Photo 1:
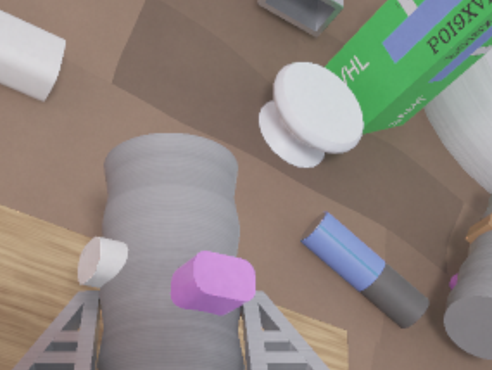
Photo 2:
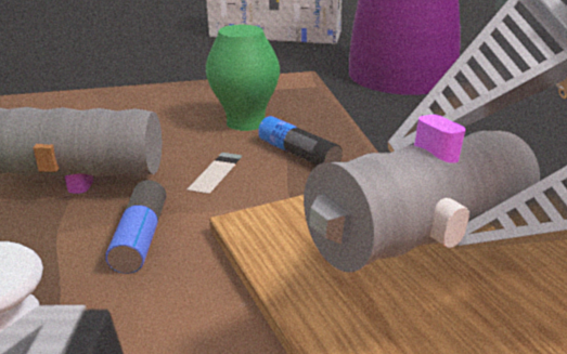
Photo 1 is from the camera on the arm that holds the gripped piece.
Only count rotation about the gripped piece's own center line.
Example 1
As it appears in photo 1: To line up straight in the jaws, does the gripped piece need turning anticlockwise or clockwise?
Anticlockwise
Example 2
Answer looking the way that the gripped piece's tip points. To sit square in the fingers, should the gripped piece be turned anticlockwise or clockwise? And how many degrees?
28 degrees anticlockwise
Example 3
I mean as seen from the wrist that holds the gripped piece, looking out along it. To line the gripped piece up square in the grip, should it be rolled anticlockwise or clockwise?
Anticlockwise
